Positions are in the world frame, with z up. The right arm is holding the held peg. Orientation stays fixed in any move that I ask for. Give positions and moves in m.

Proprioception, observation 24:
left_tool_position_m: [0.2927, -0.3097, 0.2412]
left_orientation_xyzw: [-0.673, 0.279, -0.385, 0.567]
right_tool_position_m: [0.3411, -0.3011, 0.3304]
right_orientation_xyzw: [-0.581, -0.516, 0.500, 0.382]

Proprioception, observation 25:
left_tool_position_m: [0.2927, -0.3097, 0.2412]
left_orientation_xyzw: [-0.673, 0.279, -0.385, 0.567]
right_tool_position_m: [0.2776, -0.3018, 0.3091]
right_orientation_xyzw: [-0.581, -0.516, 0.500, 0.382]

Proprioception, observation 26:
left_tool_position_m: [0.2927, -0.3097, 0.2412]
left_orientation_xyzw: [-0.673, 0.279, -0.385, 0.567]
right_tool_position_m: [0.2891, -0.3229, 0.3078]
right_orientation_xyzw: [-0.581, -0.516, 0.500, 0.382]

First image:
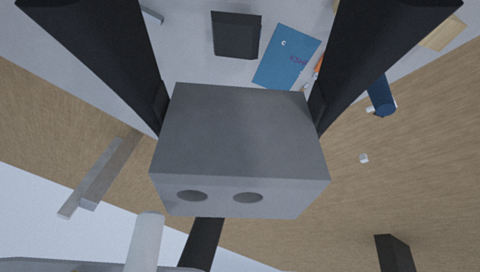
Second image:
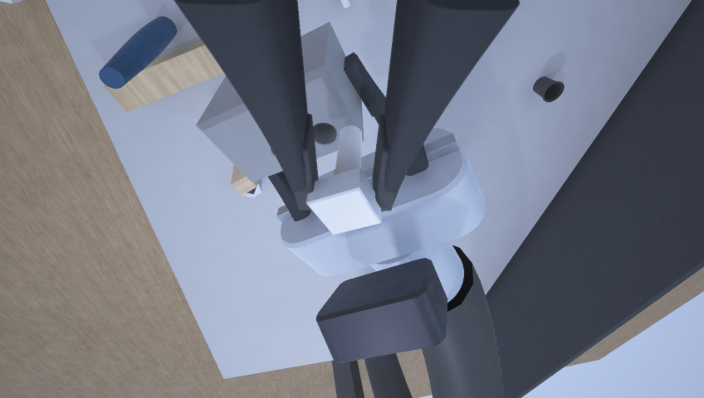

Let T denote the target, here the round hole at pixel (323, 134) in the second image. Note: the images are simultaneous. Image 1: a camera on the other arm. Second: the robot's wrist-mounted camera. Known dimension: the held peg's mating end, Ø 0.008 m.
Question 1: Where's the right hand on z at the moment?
0.3078
